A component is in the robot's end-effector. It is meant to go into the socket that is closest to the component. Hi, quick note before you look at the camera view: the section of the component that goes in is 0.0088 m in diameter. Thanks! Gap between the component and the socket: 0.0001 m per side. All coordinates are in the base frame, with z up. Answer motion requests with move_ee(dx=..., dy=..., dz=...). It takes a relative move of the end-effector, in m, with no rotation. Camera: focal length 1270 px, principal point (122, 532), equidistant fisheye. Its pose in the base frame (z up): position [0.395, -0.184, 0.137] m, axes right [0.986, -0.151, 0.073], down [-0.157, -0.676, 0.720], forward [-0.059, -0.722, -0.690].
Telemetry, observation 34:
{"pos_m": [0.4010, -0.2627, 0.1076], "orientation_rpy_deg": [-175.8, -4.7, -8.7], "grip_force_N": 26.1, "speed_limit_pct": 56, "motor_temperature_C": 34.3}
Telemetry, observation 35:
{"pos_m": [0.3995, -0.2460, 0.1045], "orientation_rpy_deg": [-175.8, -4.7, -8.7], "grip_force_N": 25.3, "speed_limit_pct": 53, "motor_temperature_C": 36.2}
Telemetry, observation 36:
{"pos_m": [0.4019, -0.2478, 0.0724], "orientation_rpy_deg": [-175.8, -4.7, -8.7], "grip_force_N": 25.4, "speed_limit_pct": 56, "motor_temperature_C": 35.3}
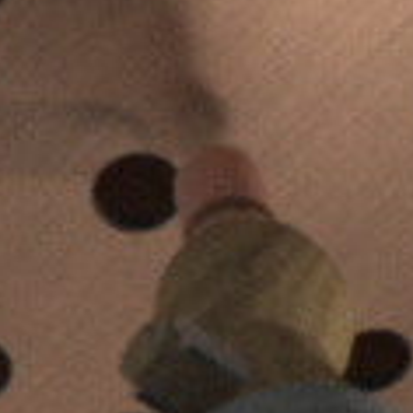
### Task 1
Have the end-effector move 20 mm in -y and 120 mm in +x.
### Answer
move_ee(dx=0.1200, dy=-0.0200, dz=0.0000)
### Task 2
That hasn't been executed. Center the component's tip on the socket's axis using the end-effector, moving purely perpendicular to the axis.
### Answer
move_ee(dx=-0.0079, dy=-0.0045, dz=0.0000)
